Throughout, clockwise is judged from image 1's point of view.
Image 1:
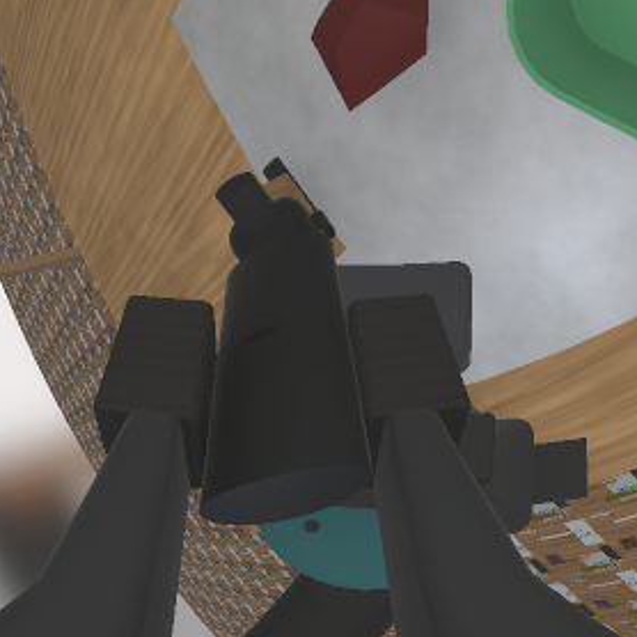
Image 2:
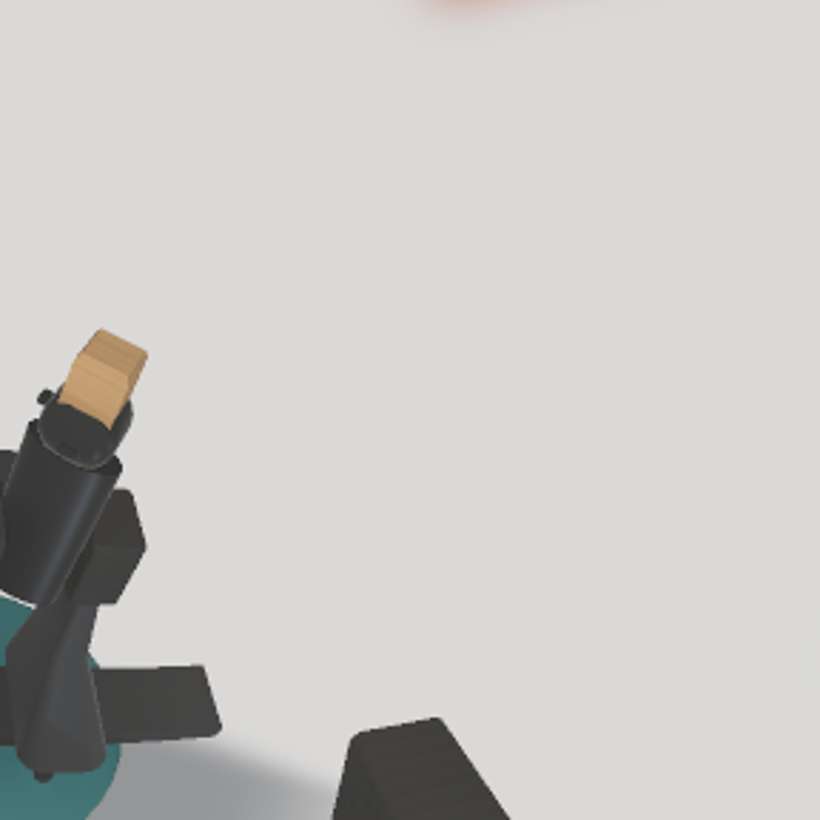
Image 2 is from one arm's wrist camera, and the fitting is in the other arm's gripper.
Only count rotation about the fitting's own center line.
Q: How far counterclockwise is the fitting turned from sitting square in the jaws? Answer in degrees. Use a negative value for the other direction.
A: +31.9
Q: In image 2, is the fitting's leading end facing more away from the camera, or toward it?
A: Toward
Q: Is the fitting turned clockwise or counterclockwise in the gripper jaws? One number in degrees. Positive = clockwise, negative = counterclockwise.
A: -31.9
